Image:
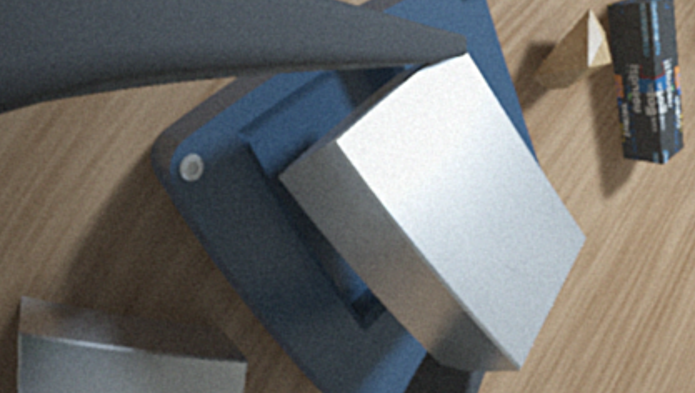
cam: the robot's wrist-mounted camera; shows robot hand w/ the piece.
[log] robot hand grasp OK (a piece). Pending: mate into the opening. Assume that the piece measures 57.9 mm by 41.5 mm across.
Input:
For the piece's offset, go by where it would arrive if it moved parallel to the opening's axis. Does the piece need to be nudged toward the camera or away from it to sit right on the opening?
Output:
Toward it
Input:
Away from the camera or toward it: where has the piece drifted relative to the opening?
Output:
Away from it
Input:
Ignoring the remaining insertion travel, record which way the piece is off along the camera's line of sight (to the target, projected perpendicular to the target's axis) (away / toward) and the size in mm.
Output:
Away, 3.4 mm
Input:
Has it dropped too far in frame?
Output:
Yes
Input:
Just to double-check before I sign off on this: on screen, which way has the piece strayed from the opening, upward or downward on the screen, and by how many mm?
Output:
Downward, 5.1 mm
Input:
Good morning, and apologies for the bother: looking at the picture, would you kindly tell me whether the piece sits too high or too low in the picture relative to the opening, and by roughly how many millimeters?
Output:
Too low, by 5.1 mm
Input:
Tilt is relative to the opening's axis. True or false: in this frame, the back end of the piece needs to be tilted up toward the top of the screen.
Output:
False
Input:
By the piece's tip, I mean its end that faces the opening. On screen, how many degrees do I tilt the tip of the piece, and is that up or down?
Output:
22°, up
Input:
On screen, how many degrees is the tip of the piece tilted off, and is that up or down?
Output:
22°, down
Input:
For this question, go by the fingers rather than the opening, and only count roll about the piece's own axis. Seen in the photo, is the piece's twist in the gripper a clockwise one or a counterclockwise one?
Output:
It's a counterclockwise twist.
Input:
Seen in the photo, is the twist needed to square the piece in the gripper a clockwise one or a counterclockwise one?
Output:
It's a clockwise twist.
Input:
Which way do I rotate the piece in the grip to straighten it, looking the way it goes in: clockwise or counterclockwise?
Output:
clockwise
